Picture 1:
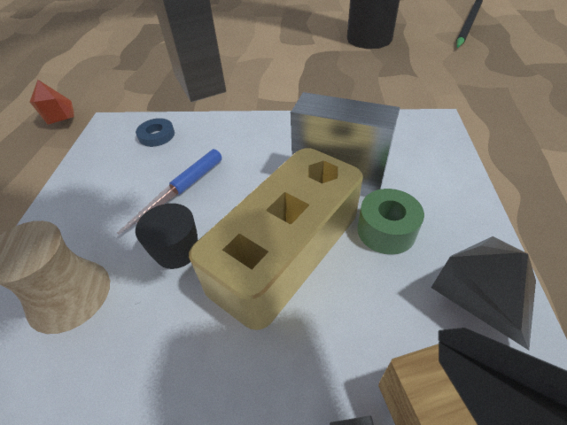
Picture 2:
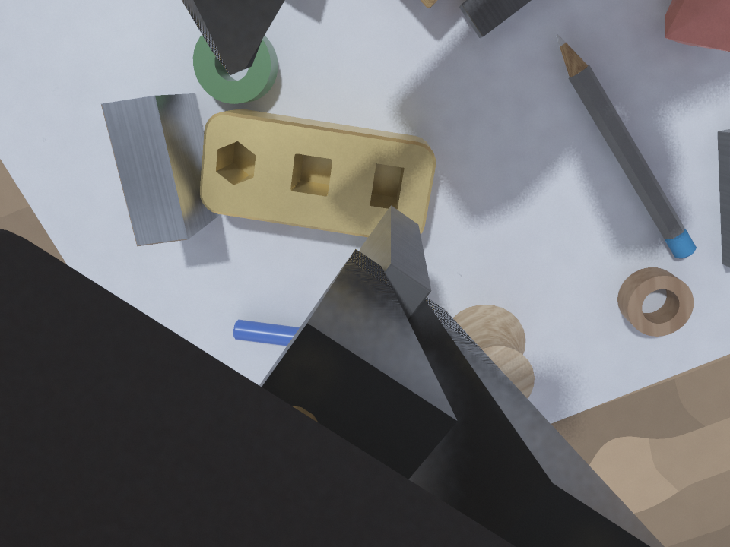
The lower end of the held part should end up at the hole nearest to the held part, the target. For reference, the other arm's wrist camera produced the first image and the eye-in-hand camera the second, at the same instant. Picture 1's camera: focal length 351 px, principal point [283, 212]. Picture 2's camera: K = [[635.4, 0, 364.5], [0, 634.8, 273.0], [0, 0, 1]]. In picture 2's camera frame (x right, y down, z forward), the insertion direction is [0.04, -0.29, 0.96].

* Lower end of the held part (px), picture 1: [199, 84]
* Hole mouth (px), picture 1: [245, 250]
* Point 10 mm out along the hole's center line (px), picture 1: [242, 237]
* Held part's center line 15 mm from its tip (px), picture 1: [186, 30]
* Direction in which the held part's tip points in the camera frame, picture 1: [0.05, 0.66, 0.75]
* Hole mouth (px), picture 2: [386, 186]
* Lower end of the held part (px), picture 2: [388, 236]
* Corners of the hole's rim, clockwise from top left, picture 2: [376, 163], [404, 167], [397, 210], [369, 205]
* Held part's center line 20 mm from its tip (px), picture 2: [388, 253]
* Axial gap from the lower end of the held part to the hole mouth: 84 mm
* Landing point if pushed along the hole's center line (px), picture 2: [389, 191]
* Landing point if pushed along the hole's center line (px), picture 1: [240, 250]

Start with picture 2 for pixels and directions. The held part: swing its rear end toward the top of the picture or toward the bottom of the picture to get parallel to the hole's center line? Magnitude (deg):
0 deg

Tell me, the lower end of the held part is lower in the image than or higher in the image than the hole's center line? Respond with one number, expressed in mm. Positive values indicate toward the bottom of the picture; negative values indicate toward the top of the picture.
2

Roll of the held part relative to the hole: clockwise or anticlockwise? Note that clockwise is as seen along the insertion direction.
Clockwise

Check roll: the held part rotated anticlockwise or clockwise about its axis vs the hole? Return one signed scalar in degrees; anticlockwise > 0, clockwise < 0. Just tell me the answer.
-26
